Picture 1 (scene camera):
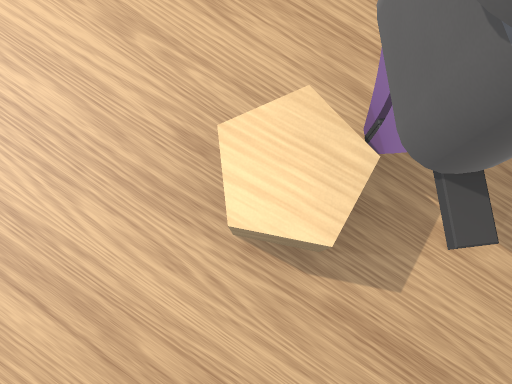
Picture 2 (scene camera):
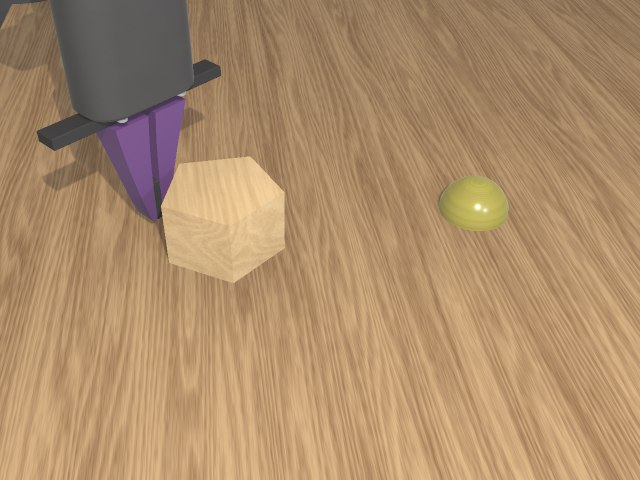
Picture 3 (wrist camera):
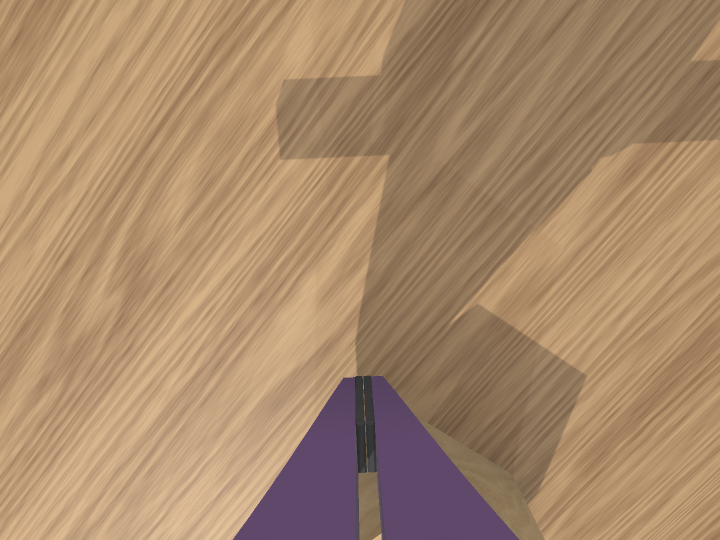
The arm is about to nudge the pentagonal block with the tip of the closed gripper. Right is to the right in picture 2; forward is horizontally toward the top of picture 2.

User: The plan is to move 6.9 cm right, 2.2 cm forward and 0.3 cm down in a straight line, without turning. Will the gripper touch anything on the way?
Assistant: Yes
